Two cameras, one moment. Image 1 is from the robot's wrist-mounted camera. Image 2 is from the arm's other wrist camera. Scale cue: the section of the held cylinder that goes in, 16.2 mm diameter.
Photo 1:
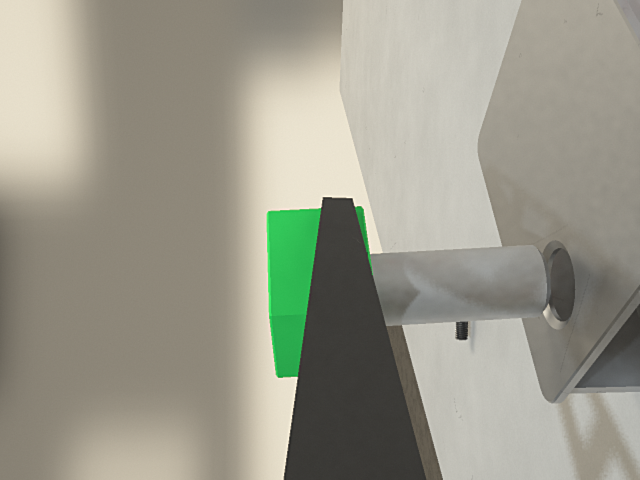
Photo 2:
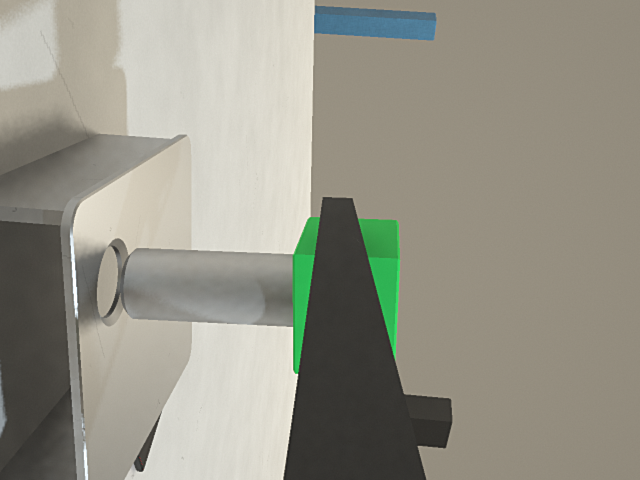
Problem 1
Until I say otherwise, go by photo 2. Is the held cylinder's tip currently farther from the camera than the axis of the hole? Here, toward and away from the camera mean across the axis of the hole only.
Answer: Yes
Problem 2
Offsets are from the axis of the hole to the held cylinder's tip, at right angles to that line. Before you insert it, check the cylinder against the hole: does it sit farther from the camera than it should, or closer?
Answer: Farther
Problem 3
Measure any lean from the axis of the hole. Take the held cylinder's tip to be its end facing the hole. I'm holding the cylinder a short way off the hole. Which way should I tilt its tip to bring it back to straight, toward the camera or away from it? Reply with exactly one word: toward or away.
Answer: toward
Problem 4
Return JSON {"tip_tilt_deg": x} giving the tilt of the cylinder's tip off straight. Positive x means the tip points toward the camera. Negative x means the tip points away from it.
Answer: {"tip_tilt_deg": -2}
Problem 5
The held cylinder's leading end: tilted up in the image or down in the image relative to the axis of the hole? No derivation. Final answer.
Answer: Down
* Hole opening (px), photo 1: [555, 284]
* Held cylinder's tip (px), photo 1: [539, 280]
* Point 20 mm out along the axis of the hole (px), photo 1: [467, 286]
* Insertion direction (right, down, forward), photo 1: [1.00, -0.01, 0.07]
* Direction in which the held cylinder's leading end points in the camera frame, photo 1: [1.00, -0.05, 0.04]
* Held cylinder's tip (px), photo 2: [131, 283]
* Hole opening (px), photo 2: [114, 282]
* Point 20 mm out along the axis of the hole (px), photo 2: [201, 289]
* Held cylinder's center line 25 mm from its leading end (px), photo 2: [239, 288]
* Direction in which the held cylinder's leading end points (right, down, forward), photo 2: [-1.00, -0.04, 0.09]
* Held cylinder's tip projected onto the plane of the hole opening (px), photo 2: [116, 281]
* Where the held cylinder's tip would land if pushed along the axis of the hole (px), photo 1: [554, 280]
